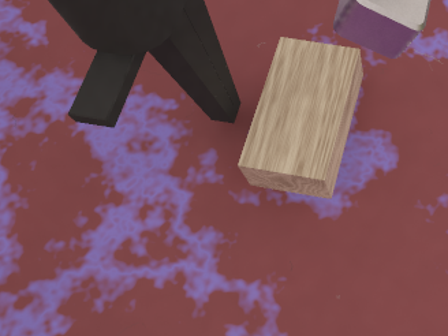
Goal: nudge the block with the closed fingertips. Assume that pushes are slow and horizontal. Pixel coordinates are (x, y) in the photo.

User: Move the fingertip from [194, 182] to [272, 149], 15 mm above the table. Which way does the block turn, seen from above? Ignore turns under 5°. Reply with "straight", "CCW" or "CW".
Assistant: CCW
